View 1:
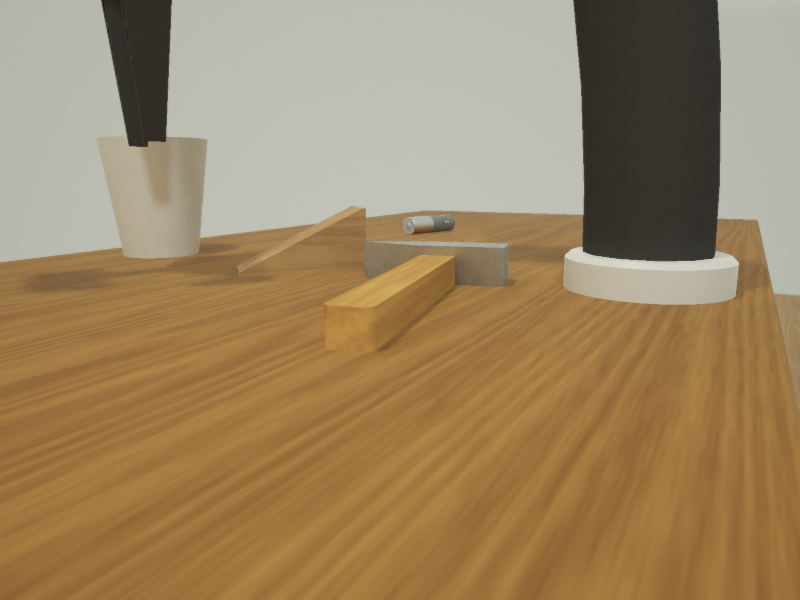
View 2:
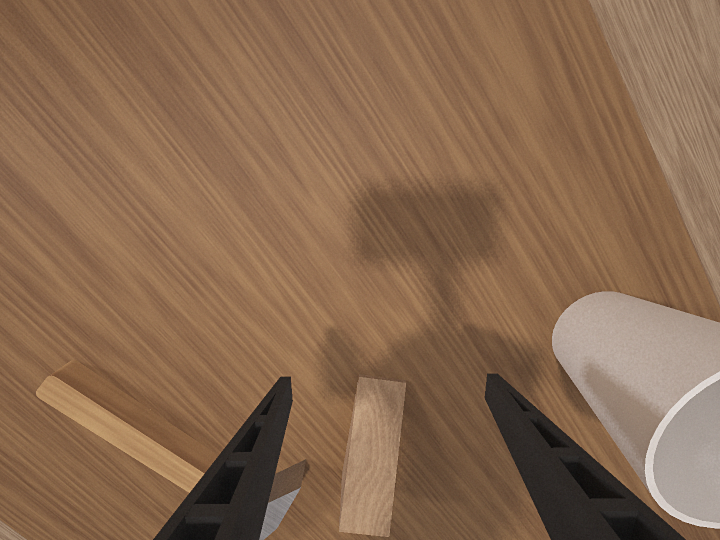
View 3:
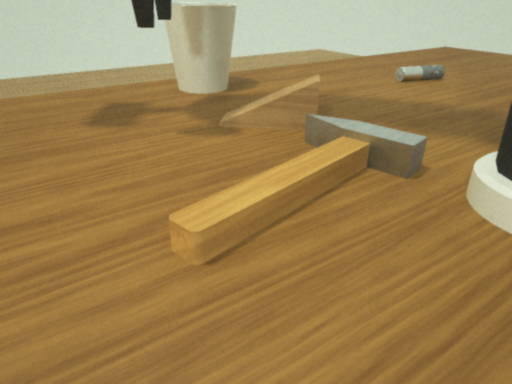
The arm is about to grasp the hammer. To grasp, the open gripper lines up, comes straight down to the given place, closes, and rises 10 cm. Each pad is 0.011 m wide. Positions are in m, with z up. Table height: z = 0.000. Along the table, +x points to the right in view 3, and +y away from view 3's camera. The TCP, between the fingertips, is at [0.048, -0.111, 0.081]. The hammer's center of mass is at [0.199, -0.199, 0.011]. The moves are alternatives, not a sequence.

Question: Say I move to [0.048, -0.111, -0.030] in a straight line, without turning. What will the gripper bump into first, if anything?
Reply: The table

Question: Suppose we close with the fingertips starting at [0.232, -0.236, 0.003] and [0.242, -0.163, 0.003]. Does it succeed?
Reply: No.

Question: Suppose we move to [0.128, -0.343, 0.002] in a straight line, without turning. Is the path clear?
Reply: No.
